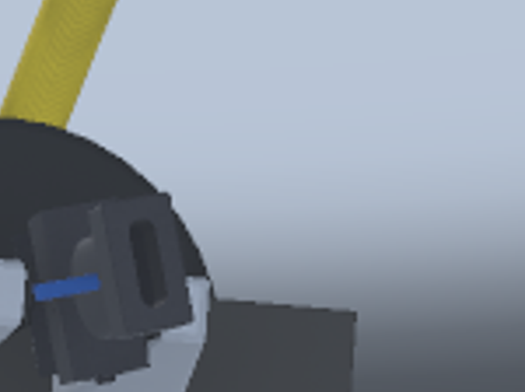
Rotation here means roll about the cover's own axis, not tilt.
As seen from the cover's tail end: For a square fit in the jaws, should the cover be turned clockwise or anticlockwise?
anticlockwise
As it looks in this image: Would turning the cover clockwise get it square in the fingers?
yes
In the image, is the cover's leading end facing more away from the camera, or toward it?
toward
